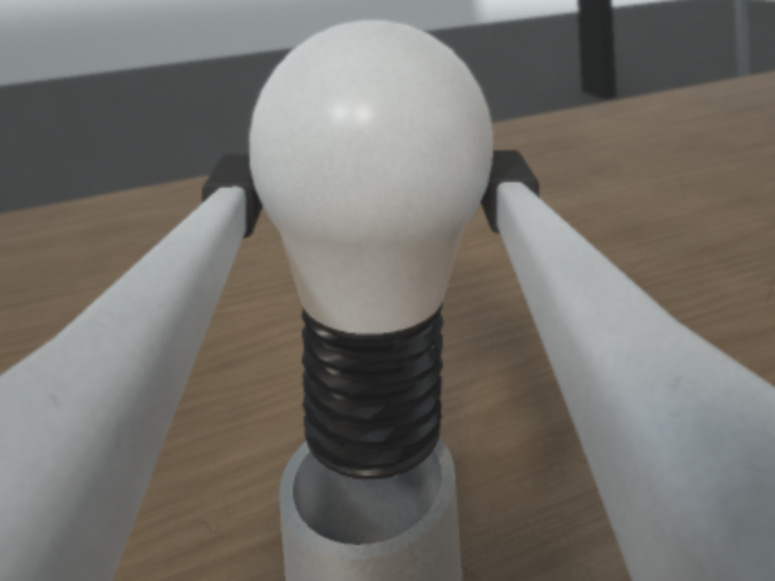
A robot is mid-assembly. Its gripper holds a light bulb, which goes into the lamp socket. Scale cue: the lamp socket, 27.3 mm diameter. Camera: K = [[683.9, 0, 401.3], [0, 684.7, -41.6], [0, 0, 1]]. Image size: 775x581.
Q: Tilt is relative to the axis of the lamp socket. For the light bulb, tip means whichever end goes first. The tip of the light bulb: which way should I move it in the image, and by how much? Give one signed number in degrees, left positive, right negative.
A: -4°
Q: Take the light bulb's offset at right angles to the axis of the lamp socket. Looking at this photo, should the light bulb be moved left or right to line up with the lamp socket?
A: It should be moved left.
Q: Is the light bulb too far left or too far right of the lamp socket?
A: right
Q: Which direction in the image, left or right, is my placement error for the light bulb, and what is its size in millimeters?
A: Right, 1.6 mm
